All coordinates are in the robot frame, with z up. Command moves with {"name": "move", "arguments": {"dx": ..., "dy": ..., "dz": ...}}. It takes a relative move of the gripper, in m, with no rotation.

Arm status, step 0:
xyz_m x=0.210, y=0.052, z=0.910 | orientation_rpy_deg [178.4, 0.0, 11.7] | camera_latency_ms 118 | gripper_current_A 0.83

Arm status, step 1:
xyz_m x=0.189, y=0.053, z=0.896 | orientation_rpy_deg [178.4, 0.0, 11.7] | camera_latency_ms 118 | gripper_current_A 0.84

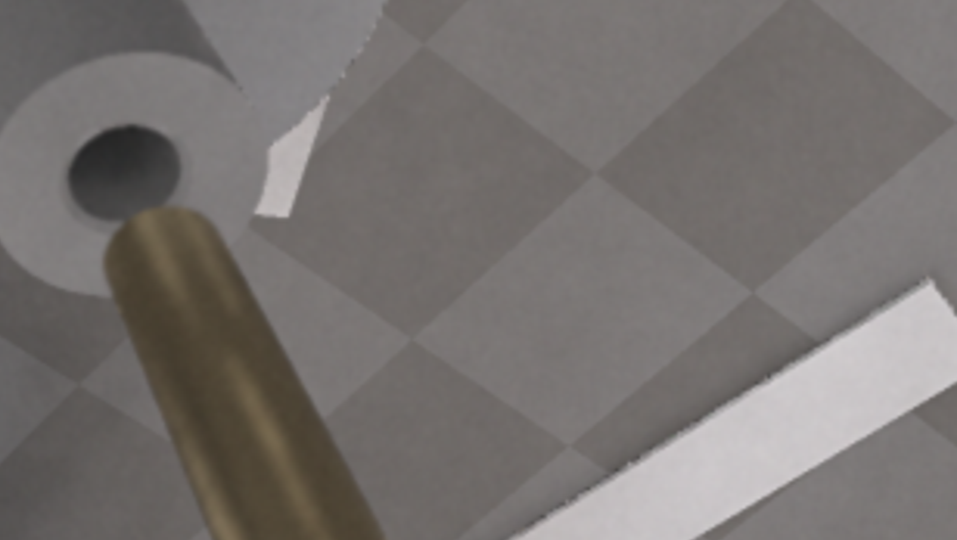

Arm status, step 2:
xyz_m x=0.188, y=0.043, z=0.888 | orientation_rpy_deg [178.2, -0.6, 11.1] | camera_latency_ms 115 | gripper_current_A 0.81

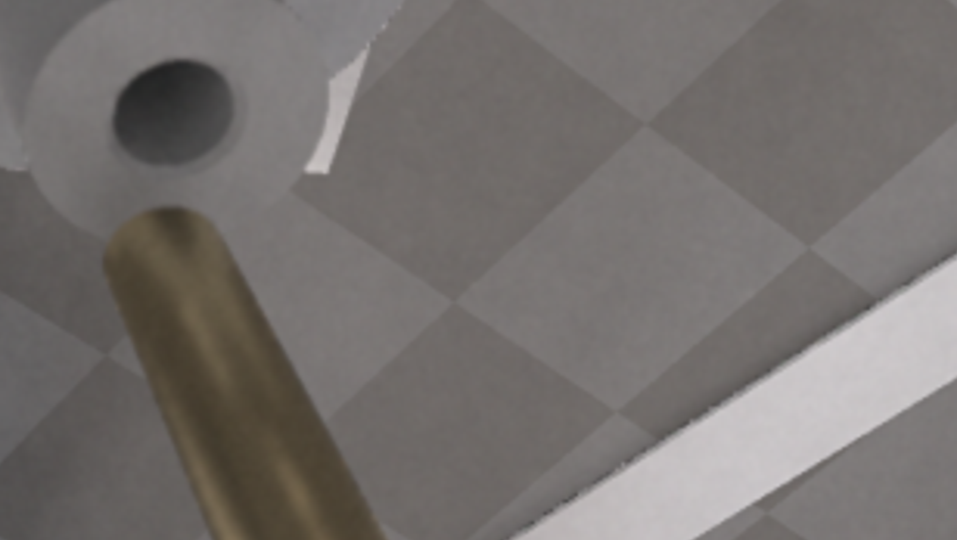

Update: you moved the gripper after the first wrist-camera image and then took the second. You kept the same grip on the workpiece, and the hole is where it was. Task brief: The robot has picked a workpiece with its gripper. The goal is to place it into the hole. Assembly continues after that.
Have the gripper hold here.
{"name": "move", "arguments": {"dx": 0.000, "dy": 0.000, "dz": 0.000}}
